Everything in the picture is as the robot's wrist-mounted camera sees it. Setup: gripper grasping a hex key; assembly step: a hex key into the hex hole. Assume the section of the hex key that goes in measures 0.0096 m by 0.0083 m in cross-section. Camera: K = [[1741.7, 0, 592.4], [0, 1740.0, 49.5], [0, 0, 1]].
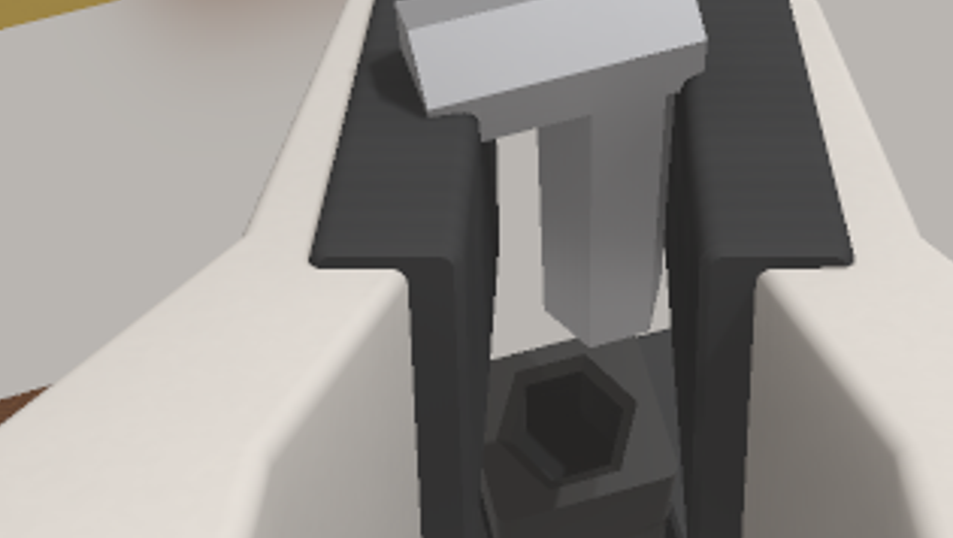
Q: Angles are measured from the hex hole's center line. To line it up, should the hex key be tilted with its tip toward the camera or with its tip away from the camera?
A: Tilt it 3° with its tip away from the camera.
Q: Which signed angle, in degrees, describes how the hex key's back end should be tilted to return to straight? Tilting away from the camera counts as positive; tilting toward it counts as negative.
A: -3°
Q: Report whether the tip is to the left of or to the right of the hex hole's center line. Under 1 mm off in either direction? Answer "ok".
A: Right
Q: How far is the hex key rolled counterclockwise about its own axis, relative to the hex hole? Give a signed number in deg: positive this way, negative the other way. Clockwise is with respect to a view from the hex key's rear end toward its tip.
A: 1
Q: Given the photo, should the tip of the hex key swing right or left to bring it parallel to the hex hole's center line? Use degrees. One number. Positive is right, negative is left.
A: -1
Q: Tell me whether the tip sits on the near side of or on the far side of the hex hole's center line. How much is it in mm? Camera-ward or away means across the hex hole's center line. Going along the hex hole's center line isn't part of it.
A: Far side, 3.4 mm
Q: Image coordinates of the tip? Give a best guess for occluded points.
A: [603, 296]
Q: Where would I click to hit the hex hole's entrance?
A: [567, 420]
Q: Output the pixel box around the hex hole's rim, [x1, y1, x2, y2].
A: [511, 368, 622, 474]
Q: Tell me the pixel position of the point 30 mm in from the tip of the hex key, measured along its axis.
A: [607, 76]
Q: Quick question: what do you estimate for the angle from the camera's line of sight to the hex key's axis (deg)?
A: 28°
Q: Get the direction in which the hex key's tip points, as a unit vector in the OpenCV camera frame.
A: [-0.01, 0.58, 0.81]
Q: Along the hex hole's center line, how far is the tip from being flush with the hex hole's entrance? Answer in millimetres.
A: 18.4 mm
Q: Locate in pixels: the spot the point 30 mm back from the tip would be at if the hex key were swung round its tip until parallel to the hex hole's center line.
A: [616, 99]
